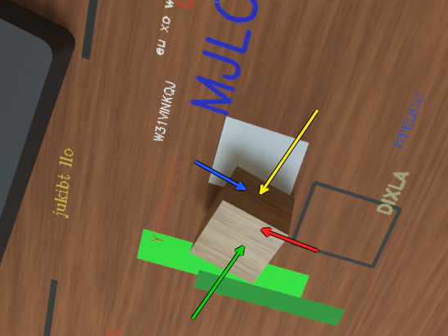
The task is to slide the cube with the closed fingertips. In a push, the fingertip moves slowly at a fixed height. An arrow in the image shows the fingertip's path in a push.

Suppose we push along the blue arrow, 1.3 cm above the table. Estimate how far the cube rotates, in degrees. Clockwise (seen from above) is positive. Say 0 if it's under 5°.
29

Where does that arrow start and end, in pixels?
From (195, 161) to (244, 188)
